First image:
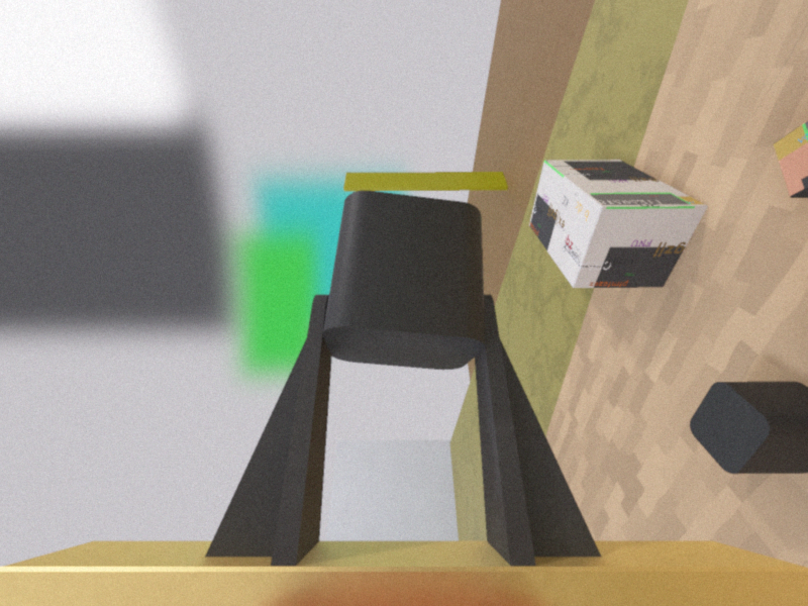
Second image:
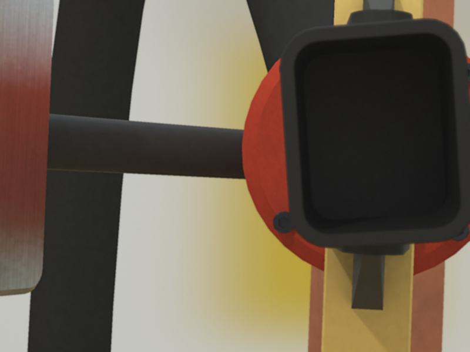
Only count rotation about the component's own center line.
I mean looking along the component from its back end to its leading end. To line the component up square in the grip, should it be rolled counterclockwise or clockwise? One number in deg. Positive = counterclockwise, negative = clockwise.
6

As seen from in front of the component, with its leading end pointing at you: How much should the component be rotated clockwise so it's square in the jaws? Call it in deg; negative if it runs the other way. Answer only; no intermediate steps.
6

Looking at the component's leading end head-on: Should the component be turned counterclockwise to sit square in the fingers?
No

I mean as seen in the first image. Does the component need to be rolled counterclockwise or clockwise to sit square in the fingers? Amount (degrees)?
Counterclockwise, 6°
